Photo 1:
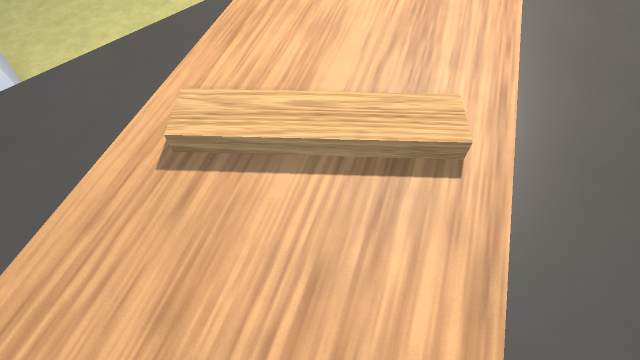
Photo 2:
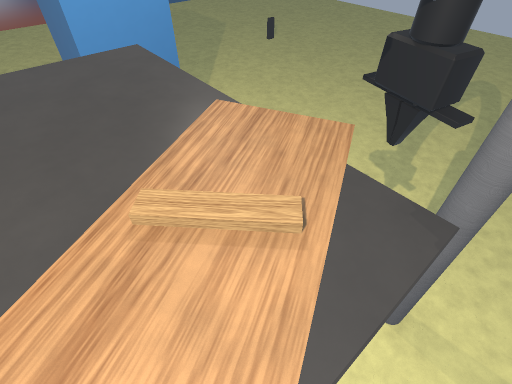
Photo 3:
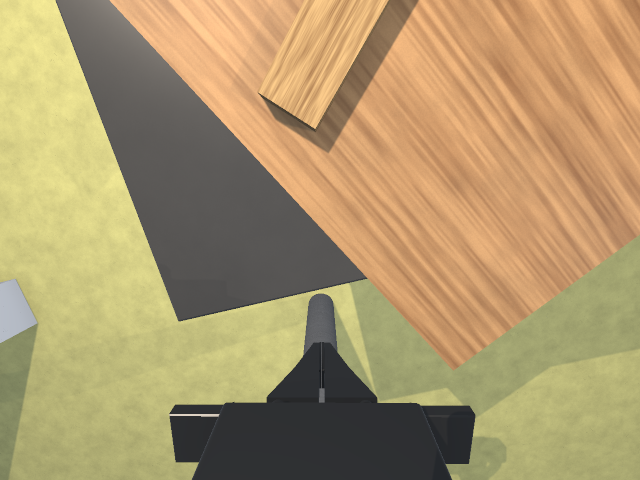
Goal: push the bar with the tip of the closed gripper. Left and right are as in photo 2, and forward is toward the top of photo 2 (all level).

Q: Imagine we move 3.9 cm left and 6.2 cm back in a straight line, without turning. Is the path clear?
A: Yes.
